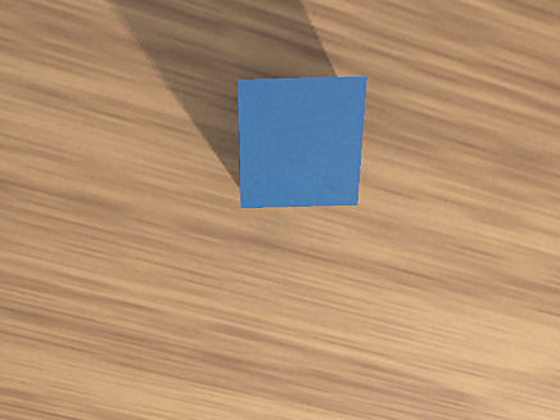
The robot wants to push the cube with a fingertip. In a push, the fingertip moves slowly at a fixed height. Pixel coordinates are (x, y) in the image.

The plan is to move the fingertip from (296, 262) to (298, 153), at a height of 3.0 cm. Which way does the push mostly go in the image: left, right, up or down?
up

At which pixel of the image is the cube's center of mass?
(293, 141)

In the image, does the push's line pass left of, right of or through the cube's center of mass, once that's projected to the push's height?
Through it

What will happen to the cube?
It slides along with almost no turn.
